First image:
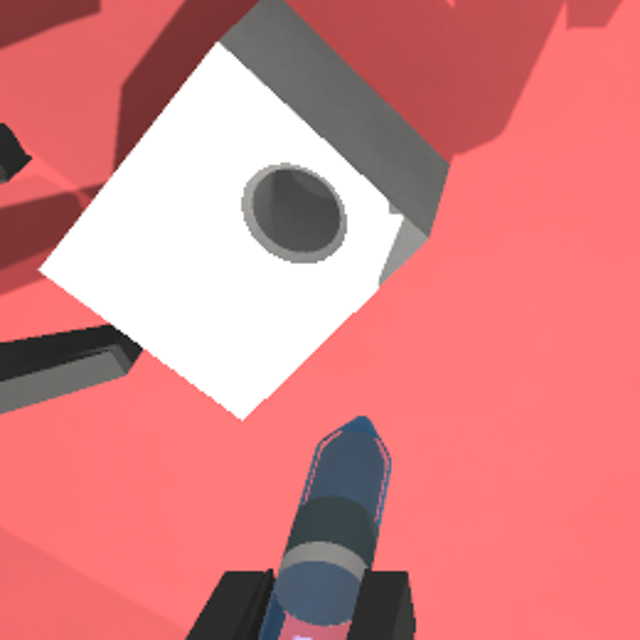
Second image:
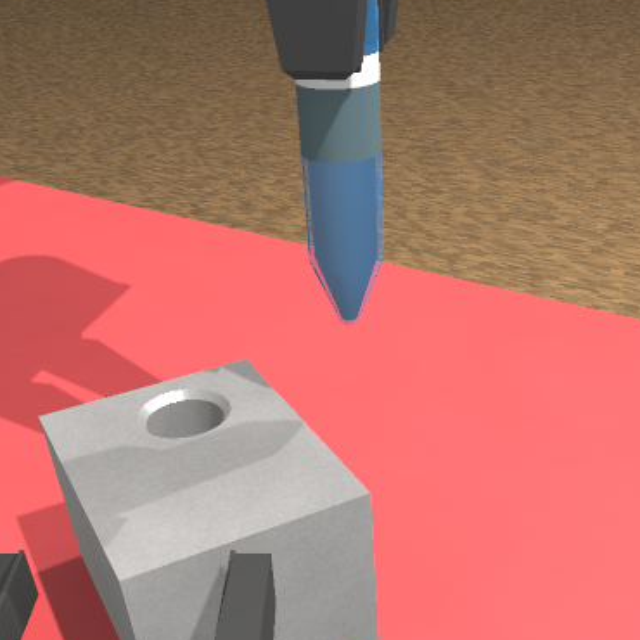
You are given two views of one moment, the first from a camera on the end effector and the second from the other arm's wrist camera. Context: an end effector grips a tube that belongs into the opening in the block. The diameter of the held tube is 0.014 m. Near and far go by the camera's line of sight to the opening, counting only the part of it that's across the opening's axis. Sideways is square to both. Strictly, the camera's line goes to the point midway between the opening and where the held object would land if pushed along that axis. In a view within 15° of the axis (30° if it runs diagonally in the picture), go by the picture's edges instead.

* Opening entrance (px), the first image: [294, 215]
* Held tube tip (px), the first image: [362, 423]
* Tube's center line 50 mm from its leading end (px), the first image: [317, 606]
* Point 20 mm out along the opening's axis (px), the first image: [267, 263]
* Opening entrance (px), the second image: [183, 412]
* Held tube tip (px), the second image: [349, 321]
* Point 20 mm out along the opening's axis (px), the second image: [166, 323]
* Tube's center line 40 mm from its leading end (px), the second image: [338, 99]
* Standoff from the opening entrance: 1.80 cm
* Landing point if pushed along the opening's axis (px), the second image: [354, 401]
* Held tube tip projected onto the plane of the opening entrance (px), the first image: [377, 374]
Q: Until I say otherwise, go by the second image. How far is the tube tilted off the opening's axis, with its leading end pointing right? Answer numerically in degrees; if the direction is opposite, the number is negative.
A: -1
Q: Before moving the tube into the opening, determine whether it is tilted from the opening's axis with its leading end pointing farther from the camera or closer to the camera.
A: Closer
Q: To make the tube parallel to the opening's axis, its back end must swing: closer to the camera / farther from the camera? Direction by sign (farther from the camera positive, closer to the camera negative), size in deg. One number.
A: -2
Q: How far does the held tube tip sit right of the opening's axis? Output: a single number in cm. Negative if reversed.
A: 3.49
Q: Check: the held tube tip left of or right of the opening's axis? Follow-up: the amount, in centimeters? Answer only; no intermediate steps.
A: Right, 3.49 cm
